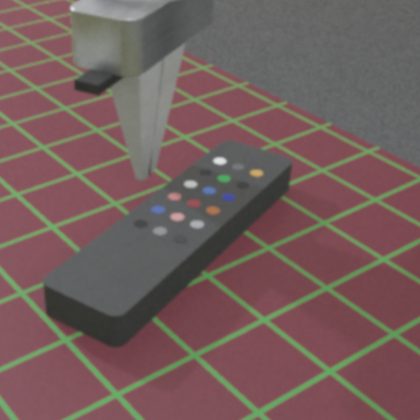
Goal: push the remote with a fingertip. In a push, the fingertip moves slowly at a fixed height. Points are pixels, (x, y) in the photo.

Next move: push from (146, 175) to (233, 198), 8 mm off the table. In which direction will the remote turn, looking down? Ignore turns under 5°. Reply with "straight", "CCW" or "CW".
CW
